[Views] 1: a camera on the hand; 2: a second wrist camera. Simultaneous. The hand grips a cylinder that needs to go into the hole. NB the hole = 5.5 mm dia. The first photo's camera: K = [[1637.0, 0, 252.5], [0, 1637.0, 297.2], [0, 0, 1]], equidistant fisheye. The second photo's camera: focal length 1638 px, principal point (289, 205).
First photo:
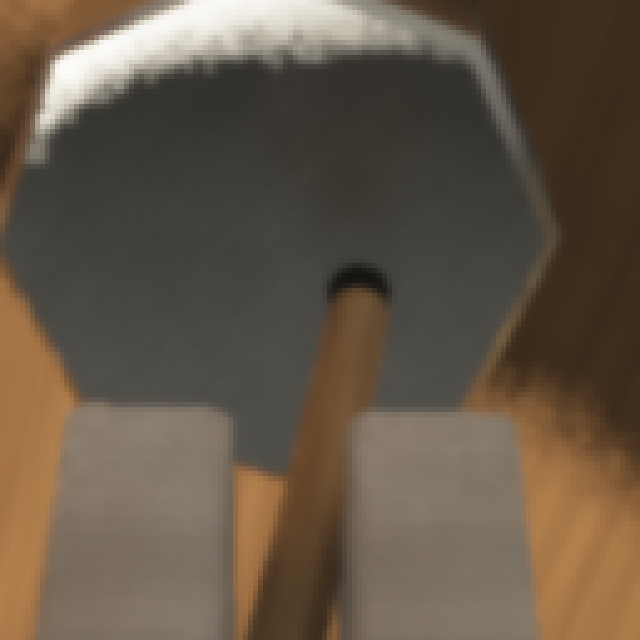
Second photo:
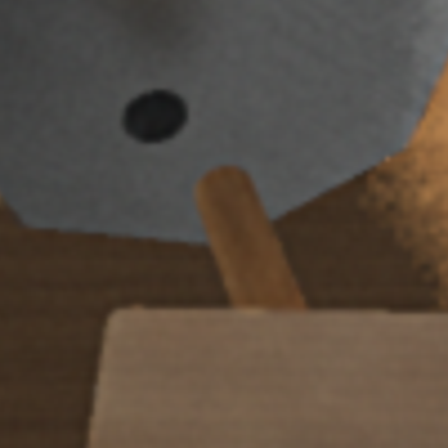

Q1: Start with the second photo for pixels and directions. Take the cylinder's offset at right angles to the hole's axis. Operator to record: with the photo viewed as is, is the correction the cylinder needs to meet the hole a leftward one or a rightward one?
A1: Leftward
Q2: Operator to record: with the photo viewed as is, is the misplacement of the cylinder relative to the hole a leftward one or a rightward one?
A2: Rightward
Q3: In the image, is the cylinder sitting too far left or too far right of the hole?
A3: Right
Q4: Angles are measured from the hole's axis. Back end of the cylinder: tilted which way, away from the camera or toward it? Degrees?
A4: Toward the camera, 6°
